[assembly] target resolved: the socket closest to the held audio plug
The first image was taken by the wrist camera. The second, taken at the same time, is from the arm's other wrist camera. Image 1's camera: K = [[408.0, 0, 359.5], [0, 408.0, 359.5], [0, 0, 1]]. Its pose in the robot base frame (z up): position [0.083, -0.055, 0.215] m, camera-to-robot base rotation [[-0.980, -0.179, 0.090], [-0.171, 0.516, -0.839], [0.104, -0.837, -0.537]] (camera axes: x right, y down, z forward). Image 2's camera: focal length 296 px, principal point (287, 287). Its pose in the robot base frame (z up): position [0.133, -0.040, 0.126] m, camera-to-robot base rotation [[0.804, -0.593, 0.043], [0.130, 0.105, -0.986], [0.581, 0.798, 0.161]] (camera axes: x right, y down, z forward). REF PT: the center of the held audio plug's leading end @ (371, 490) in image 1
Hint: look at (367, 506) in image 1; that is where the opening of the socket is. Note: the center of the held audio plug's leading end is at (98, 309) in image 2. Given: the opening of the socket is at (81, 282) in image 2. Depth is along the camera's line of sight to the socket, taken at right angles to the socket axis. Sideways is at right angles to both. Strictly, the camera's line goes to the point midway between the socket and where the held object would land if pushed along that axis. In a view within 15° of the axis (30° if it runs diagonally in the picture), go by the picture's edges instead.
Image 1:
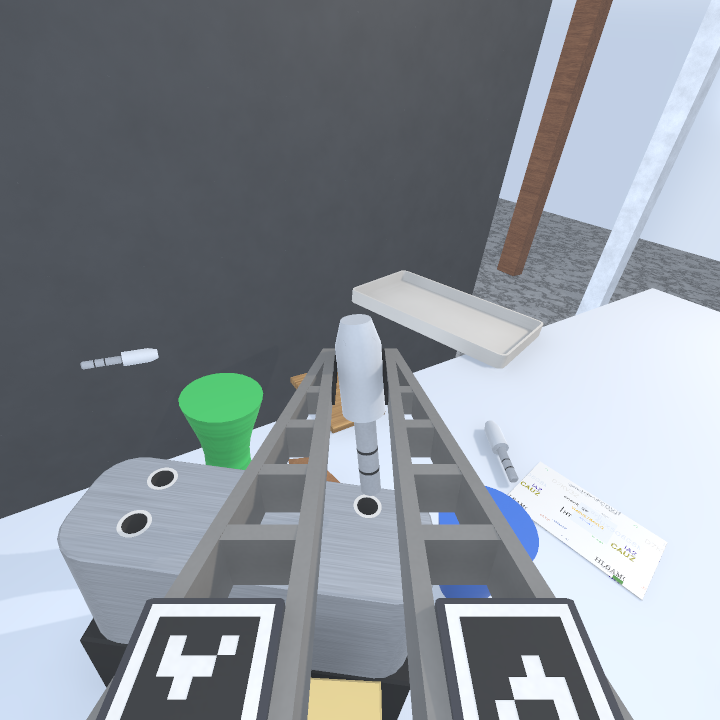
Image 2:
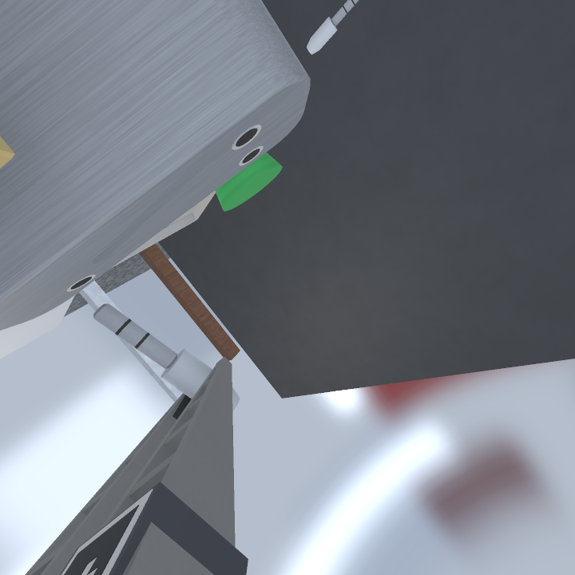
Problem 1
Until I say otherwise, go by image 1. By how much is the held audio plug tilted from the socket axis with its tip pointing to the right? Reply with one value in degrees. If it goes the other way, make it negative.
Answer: 11.5

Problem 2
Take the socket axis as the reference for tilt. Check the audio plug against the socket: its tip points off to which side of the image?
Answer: Right

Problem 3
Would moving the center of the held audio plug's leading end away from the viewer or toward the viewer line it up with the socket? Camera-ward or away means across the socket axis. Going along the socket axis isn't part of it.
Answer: away

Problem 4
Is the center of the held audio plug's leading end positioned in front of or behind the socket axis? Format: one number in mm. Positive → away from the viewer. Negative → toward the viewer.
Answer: -2

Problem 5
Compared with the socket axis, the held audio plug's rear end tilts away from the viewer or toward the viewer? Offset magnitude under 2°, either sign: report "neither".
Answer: away
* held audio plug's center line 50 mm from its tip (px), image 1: (358, 346)
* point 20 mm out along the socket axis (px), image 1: (374, 464)
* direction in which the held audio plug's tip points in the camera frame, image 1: [0.08, 0.90, 0.43]
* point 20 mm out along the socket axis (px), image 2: (122, 329)
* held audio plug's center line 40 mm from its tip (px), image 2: (195, 378)
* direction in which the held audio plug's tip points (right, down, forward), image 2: [-0.72, -0.65, -0.25]
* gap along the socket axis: 10 mm
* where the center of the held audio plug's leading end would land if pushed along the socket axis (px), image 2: (76, 284)
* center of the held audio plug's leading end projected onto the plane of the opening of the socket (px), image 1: (367, 511)

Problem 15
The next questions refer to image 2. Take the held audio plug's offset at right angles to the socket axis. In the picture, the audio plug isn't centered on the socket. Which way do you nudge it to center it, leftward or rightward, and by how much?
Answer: Rightward, 1 mm

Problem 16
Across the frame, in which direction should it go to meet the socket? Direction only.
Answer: right
